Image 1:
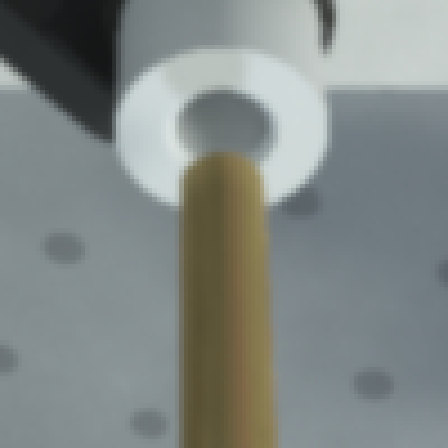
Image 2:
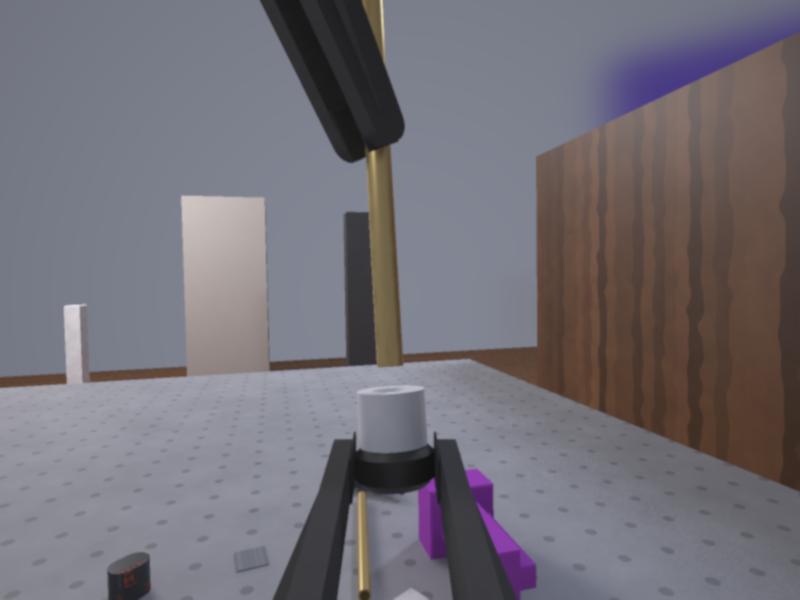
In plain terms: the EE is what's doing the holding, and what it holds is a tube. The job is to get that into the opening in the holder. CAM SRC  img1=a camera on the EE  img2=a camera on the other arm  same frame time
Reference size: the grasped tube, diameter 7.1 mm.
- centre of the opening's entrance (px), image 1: [221, 133]
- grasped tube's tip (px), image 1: [222, 185]
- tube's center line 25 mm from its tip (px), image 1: [227, 411]
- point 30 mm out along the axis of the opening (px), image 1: [226, 393]
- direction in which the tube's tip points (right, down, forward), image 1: [-0.01, -0.63, 0.78]
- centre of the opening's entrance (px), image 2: [390, 389]
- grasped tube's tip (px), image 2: [390, 366]
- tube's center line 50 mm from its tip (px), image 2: [380, 183]
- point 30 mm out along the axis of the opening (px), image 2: [383, 277]
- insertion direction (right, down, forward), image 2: [0.06, 0.99, -0.08]
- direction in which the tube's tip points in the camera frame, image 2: [0.06, 0.99, -0.09]
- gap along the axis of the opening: 6.2 mm
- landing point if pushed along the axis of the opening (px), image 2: [391, 389]
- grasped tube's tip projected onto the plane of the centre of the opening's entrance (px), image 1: [221, 137]
